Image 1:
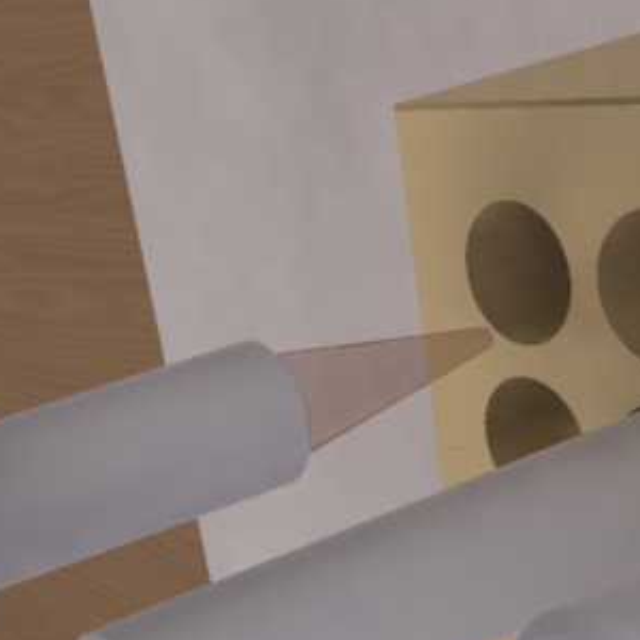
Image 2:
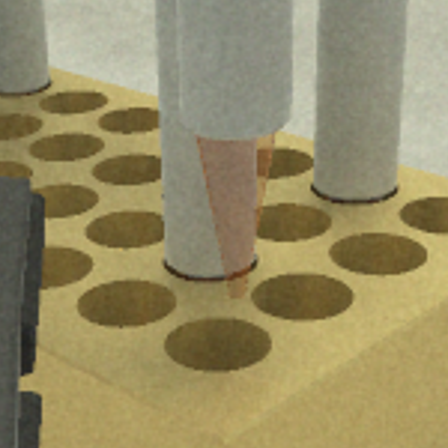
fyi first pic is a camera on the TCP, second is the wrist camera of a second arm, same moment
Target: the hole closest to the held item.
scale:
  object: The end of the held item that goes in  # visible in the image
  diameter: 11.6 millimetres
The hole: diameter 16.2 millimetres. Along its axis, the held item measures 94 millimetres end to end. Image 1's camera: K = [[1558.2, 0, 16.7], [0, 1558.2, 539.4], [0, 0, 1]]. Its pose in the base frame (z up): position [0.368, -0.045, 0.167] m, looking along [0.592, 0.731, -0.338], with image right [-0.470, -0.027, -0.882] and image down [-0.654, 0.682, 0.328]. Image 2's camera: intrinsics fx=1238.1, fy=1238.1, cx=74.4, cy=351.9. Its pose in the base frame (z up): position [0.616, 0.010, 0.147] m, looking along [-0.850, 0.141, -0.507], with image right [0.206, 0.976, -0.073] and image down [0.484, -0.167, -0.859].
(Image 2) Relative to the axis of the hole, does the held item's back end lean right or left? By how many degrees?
0°

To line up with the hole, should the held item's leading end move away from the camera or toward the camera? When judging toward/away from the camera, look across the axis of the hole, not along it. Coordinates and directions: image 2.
toward

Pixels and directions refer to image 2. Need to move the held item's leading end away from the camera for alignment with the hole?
no
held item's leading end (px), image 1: [486, 337]
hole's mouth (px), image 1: [516, 274]
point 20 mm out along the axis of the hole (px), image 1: [367, 325]
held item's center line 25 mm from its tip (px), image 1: [293, 403]
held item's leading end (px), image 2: [237, 295]
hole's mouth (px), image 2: [217, 343]
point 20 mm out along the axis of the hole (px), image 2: [215, 222]
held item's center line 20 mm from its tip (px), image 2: [236, 172]
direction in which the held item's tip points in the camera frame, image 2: [0.07, 0.85, 0.52]
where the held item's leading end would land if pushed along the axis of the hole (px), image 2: [237, 328]
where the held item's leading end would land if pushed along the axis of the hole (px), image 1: [527, 322]

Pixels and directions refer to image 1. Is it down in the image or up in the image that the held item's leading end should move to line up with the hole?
up
